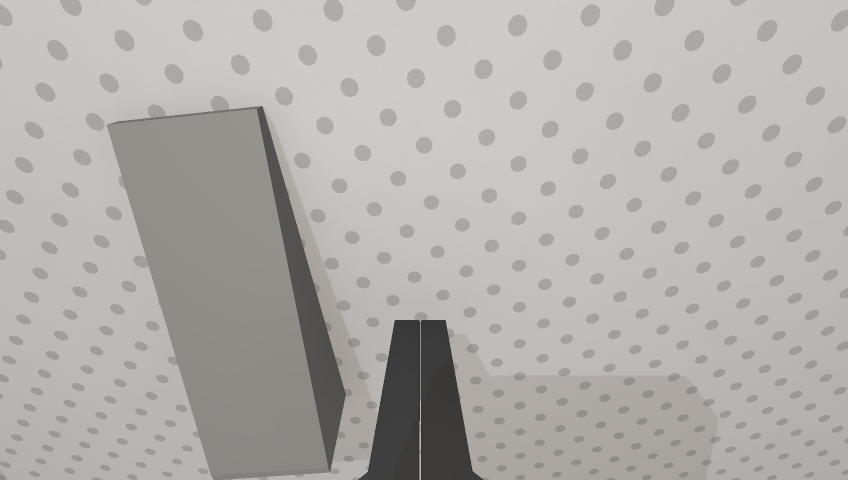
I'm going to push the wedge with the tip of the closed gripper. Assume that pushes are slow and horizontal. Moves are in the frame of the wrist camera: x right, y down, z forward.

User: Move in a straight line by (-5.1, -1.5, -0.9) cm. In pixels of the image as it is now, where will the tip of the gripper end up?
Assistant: (168, 272)

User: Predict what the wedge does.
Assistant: It slides, and turns counterclockwise by about 40° (seen from above).

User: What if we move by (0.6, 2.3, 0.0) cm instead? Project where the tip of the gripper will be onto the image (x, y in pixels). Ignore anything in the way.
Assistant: (447, 439)

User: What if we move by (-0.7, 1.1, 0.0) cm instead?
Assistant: (390, 385)
